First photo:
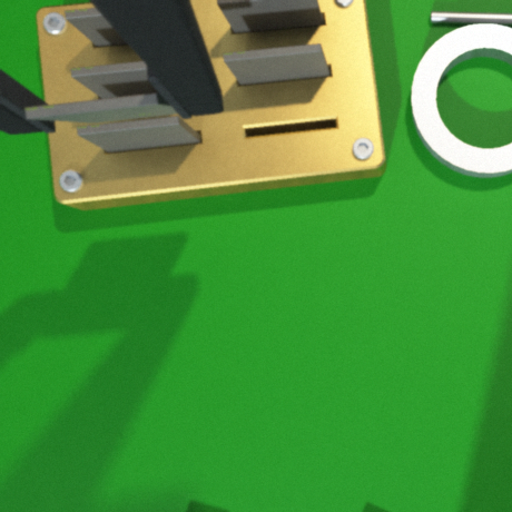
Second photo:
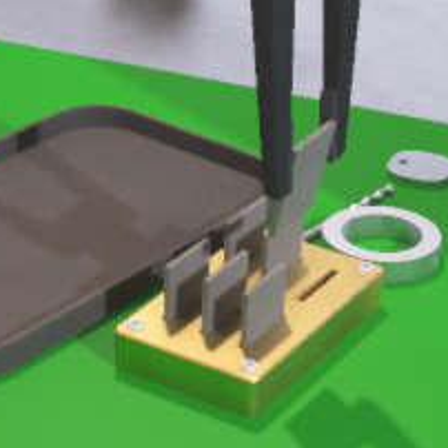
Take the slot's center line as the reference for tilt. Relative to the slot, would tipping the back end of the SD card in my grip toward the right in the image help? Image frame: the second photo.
No
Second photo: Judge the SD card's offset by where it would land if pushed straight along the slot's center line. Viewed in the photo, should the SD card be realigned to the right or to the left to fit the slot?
Right
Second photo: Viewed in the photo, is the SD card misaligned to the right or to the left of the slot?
Left
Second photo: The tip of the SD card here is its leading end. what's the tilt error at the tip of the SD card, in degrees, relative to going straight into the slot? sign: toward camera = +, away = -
-7.6°
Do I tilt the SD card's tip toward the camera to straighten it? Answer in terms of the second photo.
Yes.
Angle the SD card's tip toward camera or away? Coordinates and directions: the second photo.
toward
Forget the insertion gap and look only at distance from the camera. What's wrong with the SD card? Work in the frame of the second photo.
Too close to the camera.
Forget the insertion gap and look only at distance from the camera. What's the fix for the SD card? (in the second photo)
Move it away from the camera.
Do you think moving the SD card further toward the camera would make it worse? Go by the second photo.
Yes
